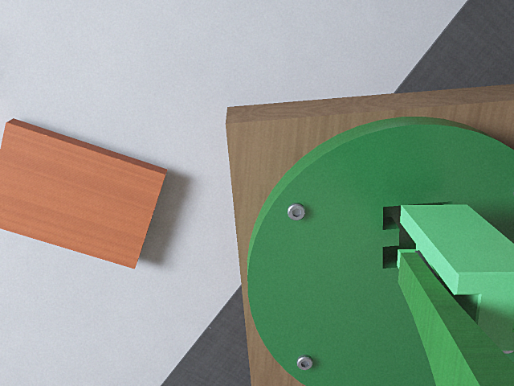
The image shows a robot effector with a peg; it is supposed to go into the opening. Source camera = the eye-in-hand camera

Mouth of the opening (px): (416, 235)
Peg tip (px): (431, 235)
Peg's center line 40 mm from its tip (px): (483, 296)
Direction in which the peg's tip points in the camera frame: [0.00, -0.29, 0.96]
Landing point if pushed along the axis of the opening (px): (419, 220)
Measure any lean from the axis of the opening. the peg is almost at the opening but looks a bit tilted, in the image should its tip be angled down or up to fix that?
its tip should be angled up.
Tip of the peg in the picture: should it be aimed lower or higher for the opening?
higher
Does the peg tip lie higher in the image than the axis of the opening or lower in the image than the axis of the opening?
Higher
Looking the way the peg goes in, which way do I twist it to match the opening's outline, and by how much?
Counterclockwise, 4°
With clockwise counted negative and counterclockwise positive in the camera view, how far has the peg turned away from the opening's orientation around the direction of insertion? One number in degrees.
-4°
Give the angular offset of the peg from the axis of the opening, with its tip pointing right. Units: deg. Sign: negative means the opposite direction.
1
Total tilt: 4°
